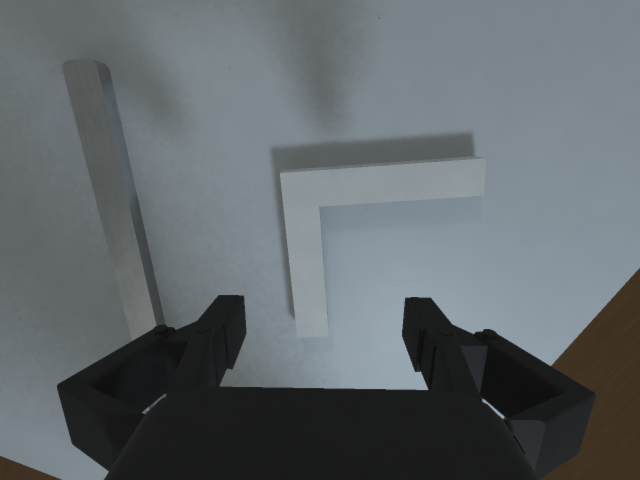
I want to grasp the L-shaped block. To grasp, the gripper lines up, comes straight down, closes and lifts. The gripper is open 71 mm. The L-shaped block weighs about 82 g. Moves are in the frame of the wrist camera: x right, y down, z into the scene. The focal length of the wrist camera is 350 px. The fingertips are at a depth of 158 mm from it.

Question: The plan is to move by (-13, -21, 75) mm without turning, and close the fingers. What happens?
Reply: The fingers miss it, and close on air.

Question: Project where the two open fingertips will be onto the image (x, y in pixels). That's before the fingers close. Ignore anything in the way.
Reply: (250, 258) and (356, 259)
